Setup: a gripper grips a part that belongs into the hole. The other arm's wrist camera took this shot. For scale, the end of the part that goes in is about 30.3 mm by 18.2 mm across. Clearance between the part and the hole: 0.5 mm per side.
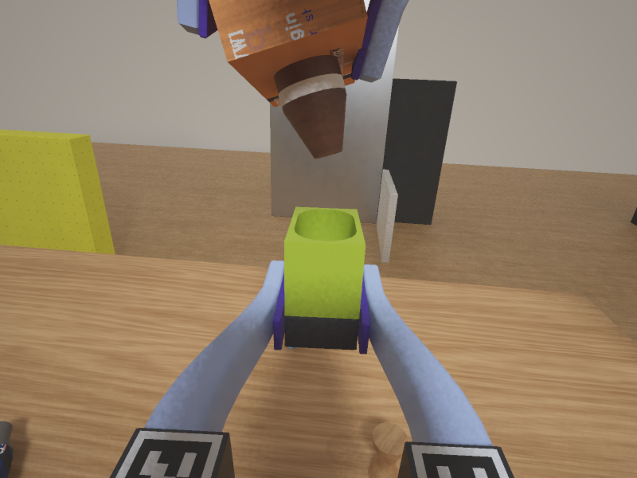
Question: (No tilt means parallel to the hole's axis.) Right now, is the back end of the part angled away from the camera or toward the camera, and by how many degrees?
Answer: Away from the camera, 10 degrees

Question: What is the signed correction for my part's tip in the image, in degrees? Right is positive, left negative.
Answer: -18°

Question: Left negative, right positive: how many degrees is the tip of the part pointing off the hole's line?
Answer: 18°

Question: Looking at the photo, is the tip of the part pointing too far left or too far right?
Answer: It's pointing too far right.
